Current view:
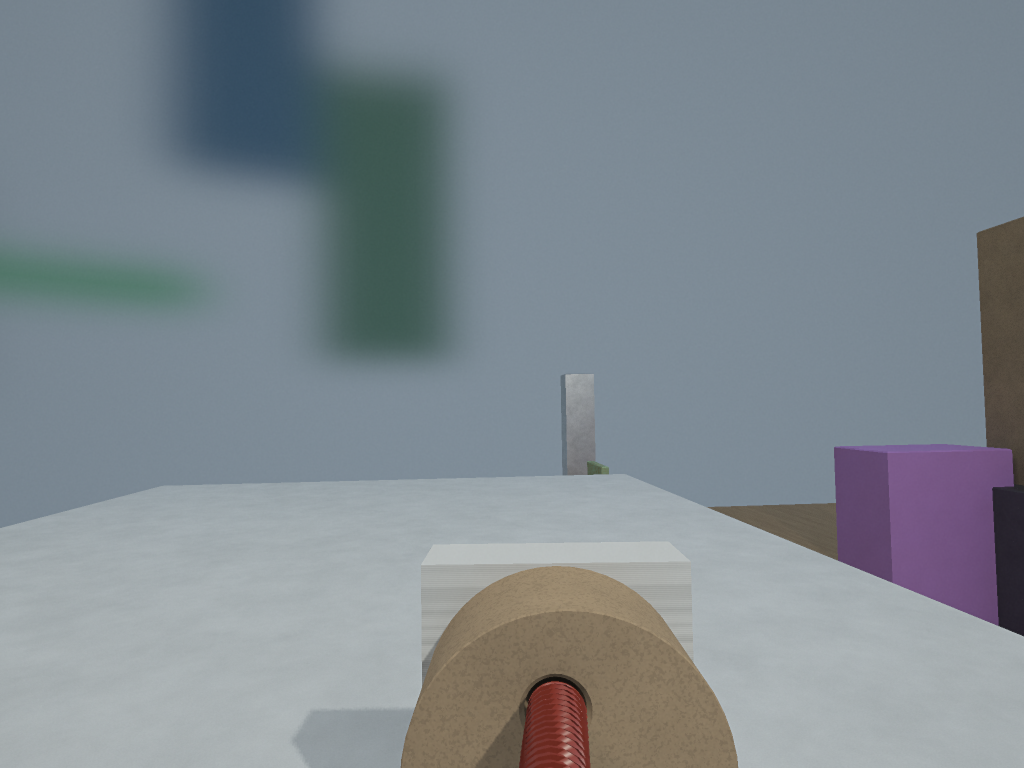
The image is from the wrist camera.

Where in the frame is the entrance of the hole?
[555, 711]

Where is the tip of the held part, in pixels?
[556, 710]

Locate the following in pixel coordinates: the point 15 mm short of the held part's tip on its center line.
[555, 743]

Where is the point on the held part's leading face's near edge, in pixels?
[553, 682]

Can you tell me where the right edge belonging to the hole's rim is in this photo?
[587, 707]

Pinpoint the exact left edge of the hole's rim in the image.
[524, 715]

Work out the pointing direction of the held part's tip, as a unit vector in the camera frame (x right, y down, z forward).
[0.09, 0.03, 1.00]

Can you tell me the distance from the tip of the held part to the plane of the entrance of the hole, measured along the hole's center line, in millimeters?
3.0

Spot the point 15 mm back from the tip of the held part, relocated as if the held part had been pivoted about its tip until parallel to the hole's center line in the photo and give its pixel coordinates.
[560, 743]

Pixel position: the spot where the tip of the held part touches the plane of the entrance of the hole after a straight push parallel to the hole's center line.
[555, 704]

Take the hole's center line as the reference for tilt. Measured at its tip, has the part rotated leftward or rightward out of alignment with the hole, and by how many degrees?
Rightward, 5°

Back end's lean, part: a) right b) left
b

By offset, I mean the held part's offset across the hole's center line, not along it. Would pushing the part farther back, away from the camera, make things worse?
No

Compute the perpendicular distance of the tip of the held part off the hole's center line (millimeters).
1.8
